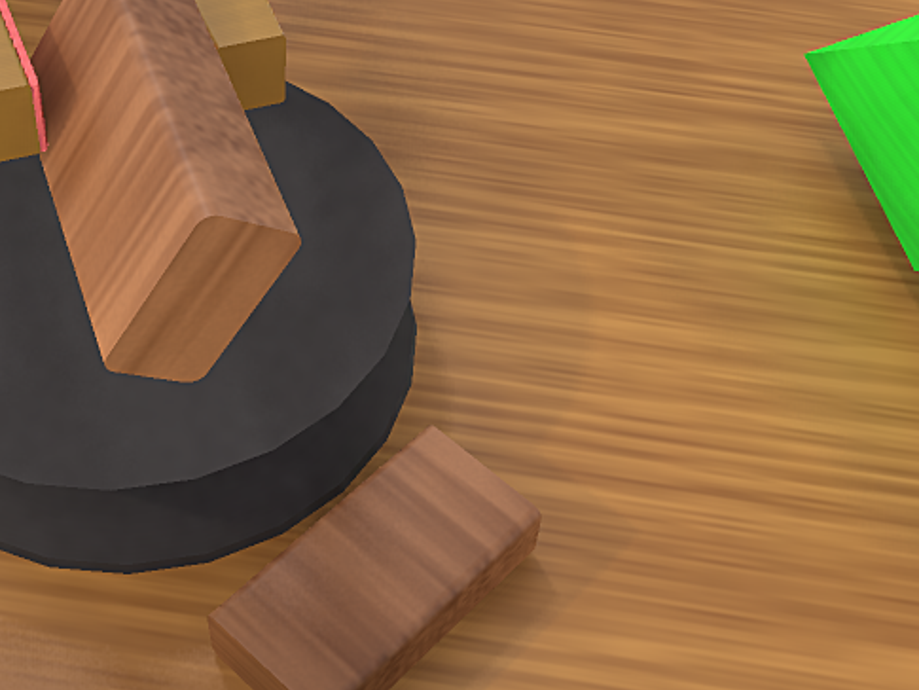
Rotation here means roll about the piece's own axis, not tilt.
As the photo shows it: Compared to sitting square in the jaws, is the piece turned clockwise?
Yes
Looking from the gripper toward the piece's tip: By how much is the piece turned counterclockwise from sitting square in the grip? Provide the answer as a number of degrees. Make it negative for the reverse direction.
+31
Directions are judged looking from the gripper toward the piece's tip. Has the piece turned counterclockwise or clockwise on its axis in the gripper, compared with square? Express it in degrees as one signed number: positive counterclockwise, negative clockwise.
+31
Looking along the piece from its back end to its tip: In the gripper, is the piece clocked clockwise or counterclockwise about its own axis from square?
Counterclockwise
